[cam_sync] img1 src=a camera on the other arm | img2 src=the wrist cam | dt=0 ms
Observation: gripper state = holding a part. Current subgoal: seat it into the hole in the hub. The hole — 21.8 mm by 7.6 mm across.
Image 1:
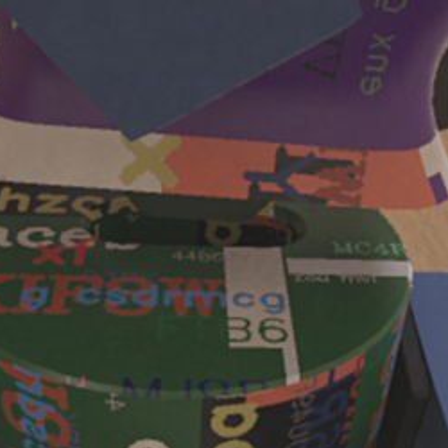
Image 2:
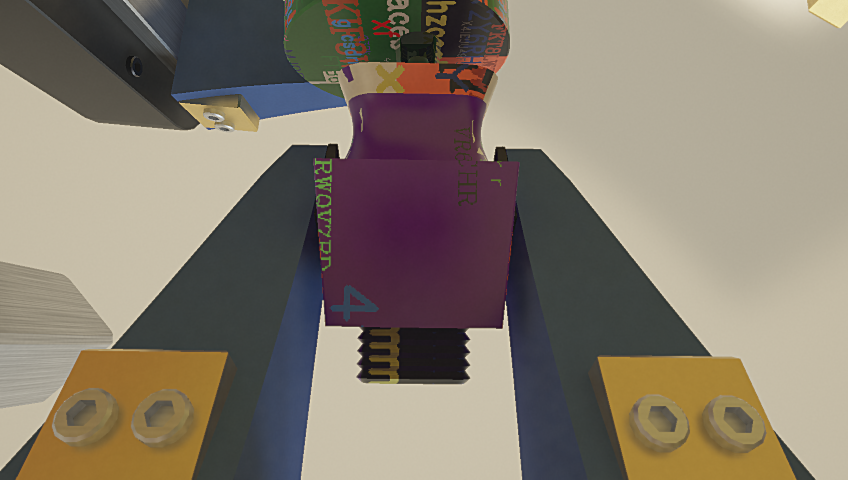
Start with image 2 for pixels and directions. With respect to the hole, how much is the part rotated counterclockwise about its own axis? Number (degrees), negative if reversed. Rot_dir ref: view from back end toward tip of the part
0
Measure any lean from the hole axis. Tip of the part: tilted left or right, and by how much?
Right by 2°
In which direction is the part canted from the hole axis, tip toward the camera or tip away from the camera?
Toward
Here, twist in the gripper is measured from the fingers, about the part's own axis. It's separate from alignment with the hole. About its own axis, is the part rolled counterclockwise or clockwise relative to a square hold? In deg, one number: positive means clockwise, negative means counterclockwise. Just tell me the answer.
0
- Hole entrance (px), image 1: (194, 222)
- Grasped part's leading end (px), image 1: (195, 208)
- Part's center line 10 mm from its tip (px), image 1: (203, 115)
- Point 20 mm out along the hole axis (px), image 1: (201, 22)
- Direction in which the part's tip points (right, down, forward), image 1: [-0.09, 0.72, 0.69]
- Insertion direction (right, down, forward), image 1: [-0.04, 0.74, 0.67]
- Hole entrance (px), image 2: (418, 62)
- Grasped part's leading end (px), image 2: (418, 69)
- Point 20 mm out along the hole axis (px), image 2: (420, 149)
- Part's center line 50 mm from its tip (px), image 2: (414, 300)
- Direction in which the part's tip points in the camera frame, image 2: [0.01, -0.99, 0.13]
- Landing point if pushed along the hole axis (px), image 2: (417, 63)
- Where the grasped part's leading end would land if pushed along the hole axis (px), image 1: (194, 222)
